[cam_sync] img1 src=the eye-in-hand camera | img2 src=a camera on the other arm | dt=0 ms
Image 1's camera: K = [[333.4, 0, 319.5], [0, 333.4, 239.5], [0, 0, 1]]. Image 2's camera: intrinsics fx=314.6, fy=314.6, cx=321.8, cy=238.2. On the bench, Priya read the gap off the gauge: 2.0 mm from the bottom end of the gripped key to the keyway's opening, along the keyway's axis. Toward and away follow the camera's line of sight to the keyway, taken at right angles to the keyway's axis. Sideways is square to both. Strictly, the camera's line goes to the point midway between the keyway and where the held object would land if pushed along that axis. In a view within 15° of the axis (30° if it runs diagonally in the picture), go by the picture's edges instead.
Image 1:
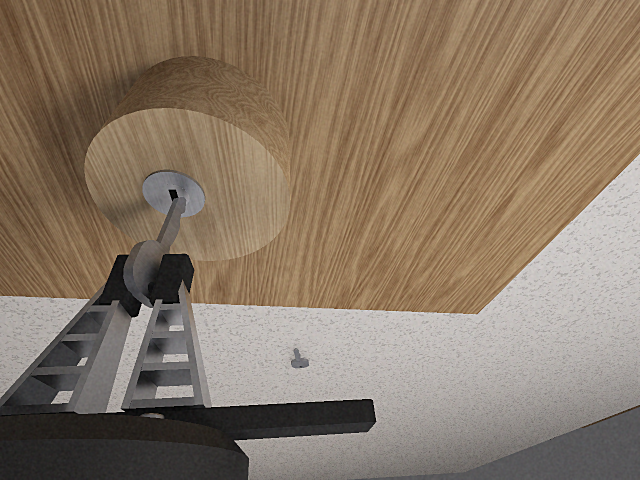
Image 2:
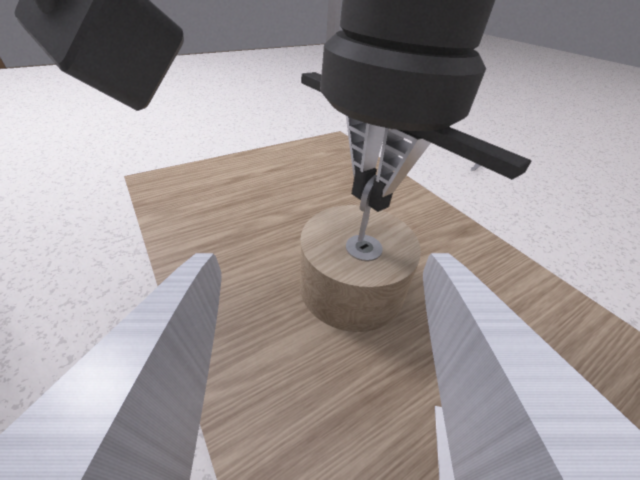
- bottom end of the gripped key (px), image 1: (182, 199)
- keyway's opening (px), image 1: (174, 196)
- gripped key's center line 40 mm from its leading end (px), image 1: (152, 275)
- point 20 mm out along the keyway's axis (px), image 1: (162, 229)
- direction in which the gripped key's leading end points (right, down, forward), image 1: [-0.03, -0.73, 0.69]
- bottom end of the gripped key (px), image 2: (360, 241)
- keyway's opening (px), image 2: (364, 246)
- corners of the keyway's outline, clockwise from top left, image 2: (359, 247), (366, 243), (369, 245), (362, 250)
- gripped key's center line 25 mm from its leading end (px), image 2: (366, 212)
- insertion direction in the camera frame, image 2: [-0.06, 0.74, 0.67]
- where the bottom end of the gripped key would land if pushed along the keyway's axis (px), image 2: (360, 243)
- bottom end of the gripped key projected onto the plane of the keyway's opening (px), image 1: (183, 195)
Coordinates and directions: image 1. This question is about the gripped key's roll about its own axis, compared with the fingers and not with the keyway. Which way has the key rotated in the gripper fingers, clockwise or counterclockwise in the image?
Counterclockwise
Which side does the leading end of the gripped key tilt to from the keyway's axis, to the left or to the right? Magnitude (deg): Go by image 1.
right, 2 deg
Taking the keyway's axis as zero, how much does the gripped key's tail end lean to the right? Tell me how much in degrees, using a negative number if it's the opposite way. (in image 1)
-2
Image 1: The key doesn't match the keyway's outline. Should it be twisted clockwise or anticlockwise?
clockwise
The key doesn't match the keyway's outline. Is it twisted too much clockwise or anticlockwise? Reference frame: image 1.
anticlockwise
